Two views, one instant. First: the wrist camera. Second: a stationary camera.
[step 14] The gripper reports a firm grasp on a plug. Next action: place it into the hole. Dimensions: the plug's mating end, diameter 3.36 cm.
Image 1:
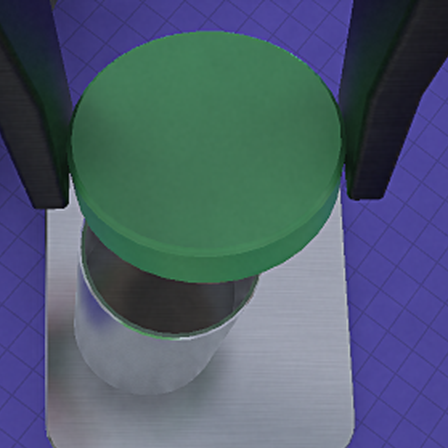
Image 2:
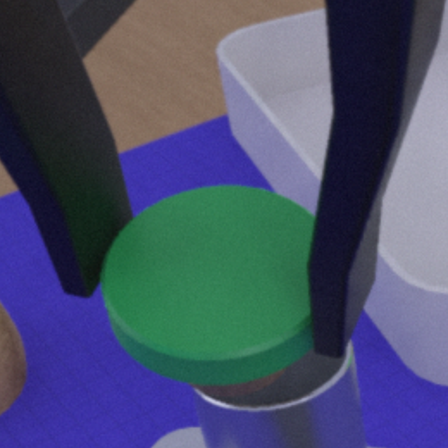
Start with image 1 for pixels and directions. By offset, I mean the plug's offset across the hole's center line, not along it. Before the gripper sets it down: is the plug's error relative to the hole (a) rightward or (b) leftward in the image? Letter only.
a
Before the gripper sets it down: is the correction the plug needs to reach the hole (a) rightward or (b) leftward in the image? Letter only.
b
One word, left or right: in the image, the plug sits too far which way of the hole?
right
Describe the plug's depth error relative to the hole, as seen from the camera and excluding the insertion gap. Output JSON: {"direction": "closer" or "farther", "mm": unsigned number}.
{"direction": "farther", "mm": 5.8}
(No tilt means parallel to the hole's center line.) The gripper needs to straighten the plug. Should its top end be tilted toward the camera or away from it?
toward
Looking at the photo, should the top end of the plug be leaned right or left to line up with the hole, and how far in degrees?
Right, 13.1°
